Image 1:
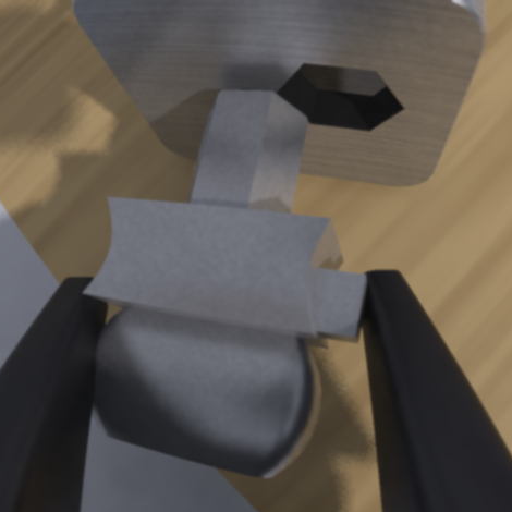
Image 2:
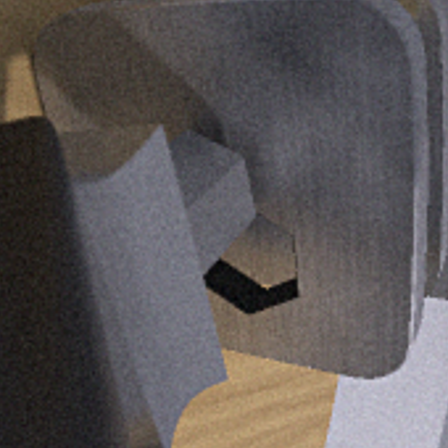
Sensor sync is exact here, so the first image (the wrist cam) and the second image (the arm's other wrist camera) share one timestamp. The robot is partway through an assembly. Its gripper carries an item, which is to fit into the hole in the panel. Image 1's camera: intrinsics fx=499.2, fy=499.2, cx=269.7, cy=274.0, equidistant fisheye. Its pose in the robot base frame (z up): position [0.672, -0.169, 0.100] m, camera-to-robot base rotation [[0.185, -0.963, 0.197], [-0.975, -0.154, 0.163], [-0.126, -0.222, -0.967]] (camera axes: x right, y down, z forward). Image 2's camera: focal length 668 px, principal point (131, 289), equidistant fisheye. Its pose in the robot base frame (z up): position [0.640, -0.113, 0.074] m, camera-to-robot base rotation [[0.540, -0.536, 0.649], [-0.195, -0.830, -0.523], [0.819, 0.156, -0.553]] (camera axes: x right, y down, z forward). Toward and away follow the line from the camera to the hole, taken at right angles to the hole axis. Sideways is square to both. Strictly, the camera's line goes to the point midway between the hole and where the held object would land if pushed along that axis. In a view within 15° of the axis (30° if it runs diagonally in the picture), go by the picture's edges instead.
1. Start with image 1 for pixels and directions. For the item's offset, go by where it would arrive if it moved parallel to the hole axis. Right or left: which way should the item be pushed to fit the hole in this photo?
It should be pushed to the right.
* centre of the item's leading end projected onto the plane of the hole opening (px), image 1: (260, 100)
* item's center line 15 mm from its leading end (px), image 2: (147, 237)
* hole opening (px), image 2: (241, 259)
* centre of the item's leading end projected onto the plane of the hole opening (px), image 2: (212, 177)
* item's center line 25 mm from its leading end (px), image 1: (225, 261)
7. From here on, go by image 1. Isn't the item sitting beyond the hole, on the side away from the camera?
Yes
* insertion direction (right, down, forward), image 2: [0.54, -0.54, 0.65]
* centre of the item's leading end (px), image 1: (257, 113)
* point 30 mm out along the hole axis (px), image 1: (308, 287)
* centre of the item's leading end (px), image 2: (204, 185)
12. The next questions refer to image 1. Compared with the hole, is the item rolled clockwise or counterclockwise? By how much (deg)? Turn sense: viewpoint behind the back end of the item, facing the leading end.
counterclockwise, 5.3 deg
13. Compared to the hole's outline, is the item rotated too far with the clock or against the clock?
against
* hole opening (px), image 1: (339, 100)
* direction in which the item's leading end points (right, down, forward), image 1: [0.18, -0.96, 0.20]
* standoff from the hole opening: 3 mm
